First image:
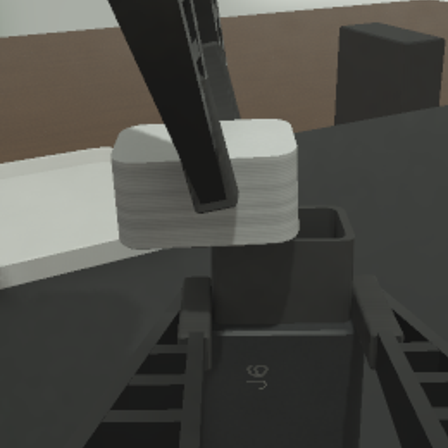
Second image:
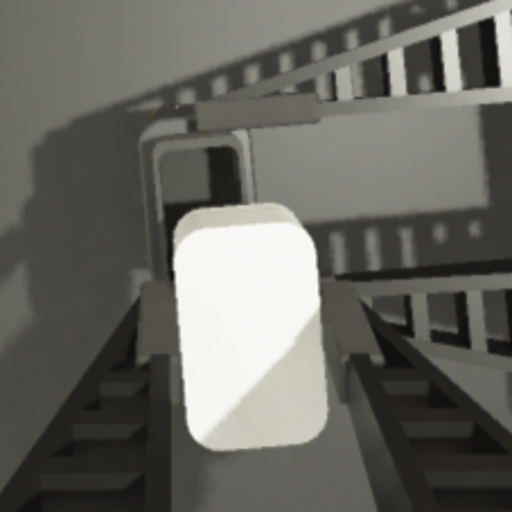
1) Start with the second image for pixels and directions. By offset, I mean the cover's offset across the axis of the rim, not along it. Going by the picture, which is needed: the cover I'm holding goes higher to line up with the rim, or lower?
higher

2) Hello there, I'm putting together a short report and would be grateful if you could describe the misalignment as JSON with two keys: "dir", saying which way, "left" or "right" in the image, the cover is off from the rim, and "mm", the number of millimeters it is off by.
{"dir": "right", "mm": 6.1}

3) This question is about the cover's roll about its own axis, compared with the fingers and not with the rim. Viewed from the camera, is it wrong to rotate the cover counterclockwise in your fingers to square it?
Yes

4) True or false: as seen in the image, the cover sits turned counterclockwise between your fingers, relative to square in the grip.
True

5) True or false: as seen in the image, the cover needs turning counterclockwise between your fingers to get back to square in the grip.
False

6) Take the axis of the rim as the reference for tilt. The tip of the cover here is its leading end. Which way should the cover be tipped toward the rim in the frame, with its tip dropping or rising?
dropping
